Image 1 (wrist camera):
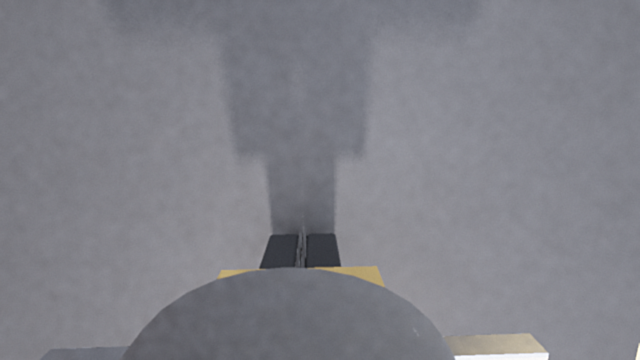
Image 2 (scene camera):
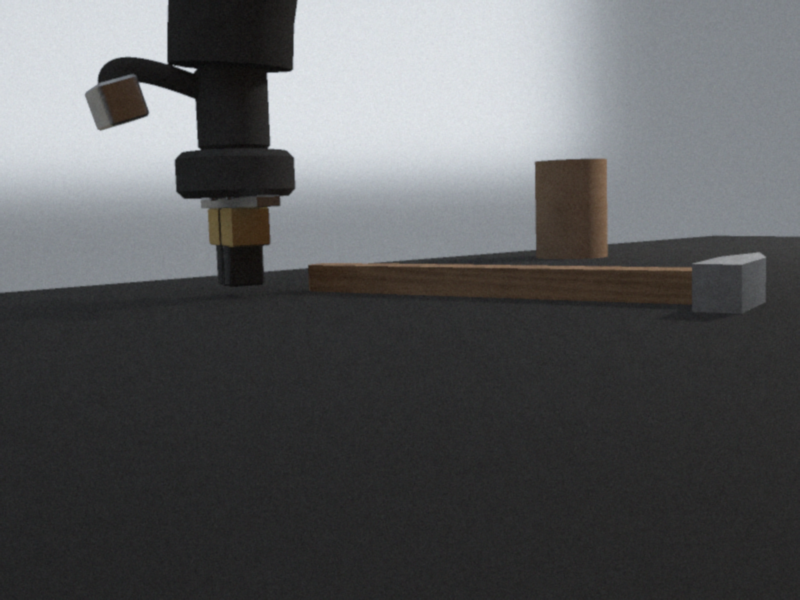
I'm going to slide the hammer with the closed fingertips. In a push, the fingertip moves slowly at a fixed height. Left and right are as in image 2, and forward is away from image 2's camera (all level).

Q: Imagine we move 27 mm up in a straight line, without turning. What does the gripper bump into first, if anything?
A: Nothing
